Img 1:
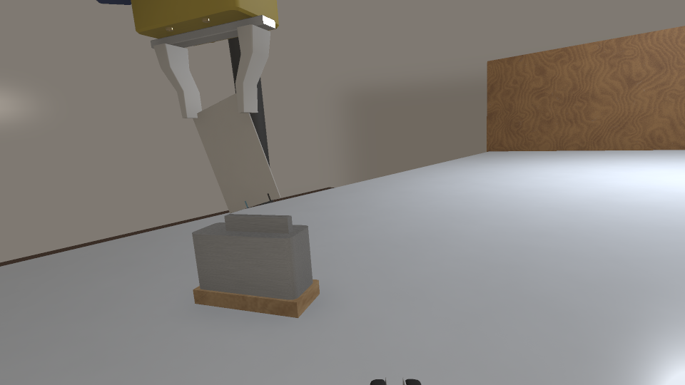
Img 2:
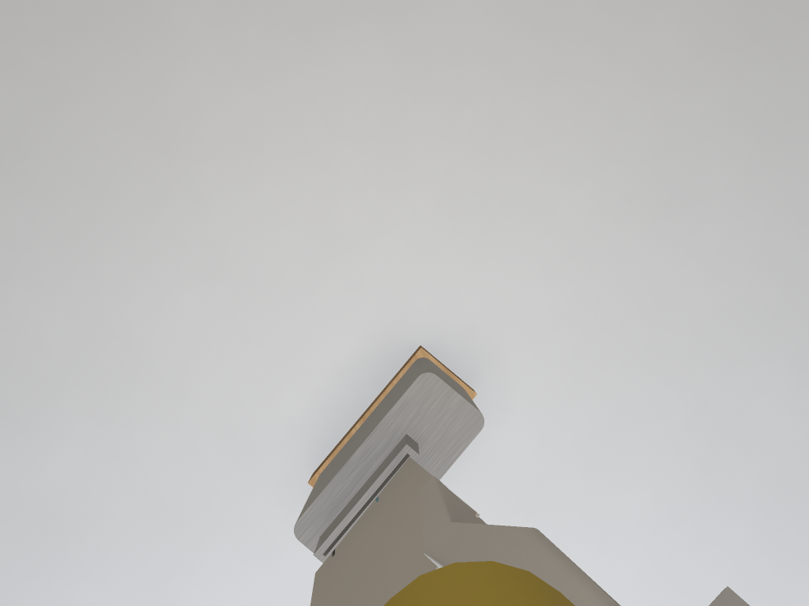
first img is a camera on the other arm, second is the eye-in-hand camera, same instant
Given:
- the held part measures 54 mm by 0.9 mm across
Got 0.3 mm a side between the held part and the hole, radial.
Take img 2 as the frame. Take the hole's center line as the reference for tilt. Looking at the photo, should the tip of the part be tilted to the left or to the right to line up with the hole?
To the right.
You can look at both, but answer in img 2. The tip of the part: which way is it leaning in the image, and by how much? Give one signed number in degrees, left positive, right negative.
6°
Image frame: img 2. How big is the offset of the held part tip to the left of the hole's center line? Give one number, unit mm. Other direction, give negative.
-0.3
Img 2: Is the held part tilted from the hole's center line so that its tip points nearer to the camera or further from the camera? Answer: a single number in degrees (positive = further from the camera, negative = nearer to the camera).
+15
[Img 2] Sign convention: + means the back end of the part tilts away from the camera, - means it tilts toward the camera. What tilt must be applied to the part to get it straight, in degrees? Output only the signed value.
+15
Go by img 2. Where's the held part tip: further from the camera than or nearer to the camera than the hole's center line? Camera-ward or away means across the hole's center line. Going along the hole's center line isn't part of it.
Nearer
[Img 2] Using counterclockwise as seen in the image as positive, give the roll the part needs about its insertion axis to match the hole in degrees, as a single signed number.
3
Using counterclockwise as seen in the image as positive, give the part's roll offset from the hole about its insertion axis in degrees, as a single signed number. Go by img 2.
-3
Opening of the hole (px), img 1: (257, 215)
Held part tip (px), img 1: (254, 205)
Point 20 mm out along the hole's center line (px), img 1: (254, 191)
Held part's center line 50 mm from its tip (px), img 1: (232, 147)
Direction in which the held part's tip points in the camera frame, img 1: [0.33, 0.94, 0.10]
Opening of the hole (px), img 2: (366, 504)
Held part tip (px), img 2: (365, 512)
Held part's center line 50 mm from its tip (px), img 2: (375, 561)
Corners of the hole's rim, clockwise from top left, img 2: (405, 455), (408, 457), (326, 554), (324, 552)
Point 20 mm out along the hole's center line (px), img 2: (361, 532)
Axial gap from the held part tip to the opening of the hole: 8.4 mm
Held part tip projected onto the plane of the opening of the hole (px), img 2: (367, 502)
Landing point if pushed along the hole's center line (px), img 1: (255, 215)
